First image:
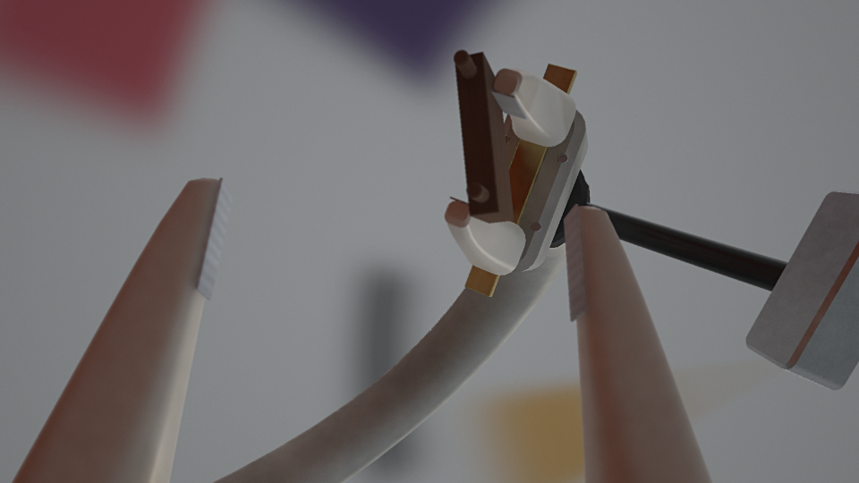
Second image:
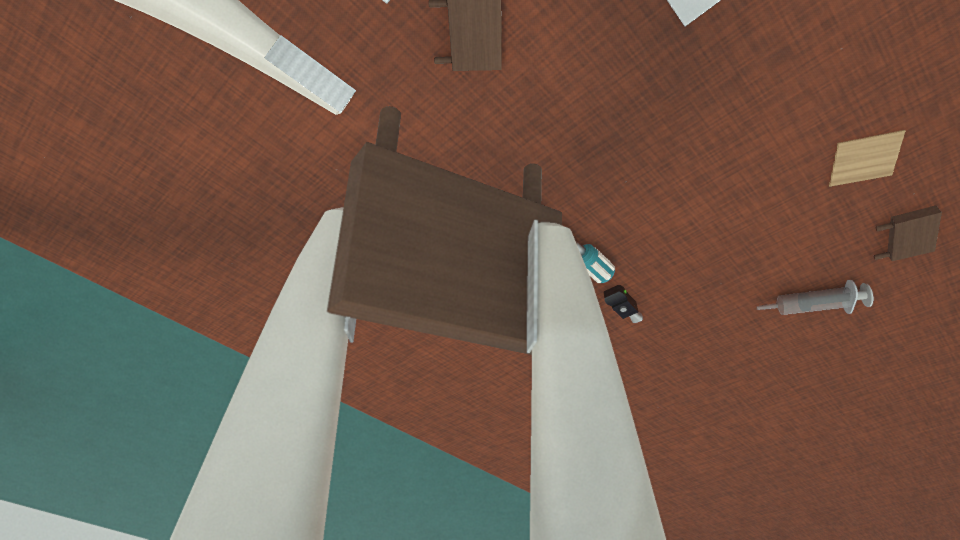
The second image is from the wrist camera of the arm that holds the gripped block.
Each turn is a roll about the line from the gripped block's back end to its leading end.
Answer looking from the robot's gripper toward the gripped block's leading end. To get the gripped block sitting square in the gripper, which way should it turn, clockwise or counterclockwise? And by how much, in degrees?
27° counterclockwise
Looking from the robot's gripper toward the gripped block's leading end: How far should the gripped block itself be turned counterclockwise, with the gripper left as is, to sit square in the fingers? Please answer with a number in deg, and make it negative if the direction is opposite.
27
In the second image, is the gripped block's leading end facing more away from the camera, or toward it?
Away
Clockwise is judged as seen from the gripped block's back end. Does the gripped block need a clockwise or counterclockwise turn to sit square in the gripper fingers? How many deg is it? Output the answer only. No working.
27° counterclockwise
